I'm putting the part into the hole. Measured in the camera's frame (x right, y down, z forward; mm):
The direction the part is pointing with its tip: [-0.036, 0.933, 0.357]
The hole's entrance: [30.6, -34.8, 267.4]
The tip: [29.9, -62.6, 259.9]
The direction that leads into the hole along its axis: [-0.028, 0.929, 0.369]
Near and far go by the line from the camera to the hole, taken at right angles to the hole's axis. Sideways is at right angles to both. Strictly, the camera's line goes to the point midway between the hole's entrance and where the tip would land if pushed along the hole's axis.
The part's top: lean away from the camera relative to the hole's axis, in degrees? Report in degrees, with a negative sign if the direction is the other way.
1
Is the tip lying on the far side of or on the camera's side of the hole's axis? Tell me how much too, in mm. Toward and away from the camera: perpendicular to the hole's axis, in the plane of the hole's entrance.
3.1 mm to the far side
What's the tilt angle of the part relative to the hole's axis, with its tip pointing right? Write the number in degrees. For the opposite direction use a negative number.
0
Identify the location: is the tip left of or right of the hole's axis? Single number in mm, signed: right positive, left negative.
-1.8
